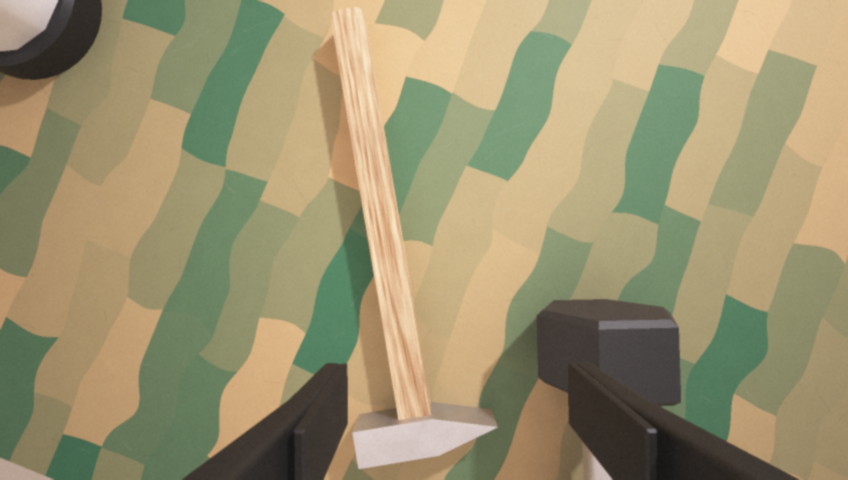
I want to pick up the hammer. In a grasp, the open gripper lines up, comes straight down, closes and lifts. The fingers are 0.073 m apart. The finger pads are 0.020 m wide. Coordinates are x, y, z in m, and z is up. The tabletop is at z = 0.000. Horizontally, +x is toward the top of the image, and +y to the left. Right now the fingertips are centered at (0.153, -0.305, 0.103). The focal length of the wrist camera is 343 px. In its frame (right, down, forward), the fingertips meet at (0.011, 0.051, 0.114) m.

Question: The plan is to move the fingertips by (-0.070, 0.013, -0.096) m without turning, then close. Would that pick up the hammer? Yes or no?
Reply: No

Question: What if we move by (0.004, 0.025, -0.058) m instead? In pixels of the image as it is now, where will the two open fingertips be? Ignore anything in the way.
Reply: (324, 334) and (469, 333)

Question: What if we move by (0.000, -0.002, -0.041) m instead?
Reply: (373, 353) and (535, 352)

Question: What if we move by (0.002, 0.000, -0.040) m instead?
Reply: (368, 349) and (531, 349)

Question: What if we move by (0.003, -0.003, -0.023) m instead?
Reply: (368, 360) and (551, 359)
